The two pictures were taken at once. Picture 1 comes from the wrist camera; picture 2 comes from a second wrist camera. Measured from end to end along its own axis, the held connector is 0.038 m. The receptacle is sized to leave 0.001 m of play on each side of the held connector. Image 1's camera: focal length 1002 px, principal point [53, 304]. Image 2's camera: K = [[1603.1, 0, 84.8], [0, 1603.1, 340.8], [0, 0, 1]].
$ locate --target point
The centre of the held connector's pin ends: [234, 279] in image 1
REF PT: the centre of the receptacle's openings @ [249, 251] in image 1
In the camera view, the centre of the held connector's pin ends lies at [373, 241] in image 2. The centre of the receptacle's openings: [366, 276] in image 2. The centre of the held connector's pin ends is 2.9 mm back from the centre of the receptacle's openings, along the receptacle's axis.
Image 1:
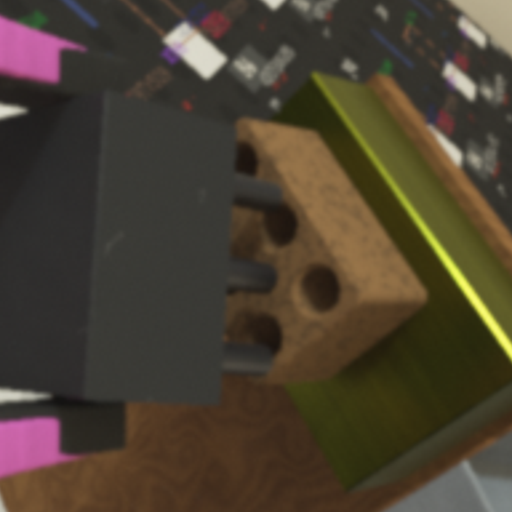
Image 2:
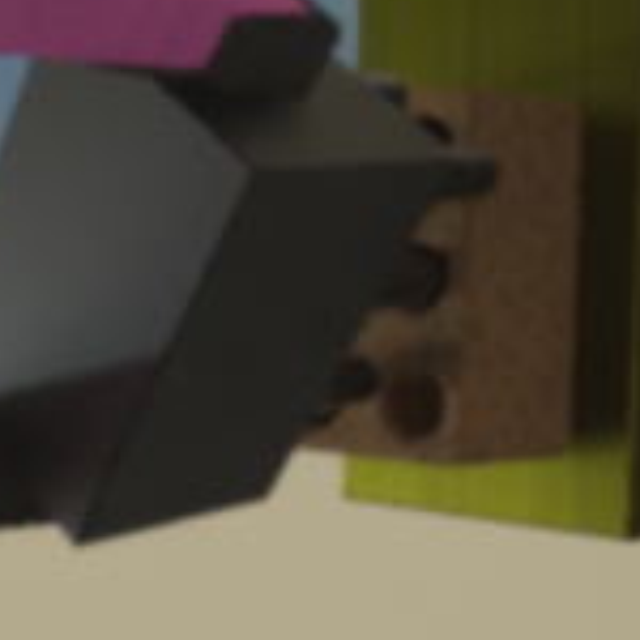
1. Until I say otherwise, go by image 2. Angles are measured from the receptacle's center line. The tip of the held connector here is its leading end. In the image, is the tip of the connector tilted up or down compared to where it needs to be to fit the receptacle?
up
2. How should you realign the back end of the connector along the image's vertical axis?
Tilt it up
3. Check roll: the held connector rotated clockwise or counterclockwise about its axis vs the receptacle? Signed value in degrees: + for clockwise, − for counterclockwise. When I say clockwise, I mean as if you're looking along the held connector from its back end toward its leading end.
36.2
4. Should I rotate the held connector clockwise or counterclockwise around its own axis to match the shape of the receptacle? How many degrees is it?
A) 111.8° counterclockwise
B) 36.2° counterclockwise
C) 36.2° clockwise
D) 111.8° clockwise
B
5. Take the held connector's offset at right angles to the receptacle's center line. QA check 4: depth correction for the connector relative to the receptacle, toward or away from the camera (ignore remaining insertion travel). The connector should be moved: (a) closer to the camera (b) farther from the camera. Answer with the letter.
b
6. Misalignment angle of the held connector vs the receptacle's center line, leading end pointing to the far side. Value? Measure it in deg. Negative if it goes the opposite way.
-0.2
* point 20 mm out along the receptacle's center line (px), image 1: [160, 246]
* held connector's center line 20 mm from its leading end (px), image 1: [137, 264]
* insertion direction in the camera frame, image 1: [0.75, 0.00, 0.66]
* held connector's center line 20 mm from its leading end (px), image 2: [226, 257]
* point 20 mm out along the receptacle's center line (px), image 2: [224, 270]
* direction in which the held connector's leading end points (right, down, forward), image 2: [0.75, -0.11, 0.65]
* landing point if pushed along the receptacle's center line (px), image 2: [392, 242]
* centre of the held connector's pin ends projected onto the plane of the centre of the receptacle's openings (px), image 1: [246, 280]
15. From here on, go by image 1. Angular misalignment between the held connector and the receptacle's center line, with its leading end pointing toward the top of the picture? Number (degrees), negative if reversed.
-5.1
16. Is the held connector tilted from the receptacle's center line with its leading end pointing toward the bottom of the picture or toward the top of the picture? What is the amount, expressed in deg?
5.1° down
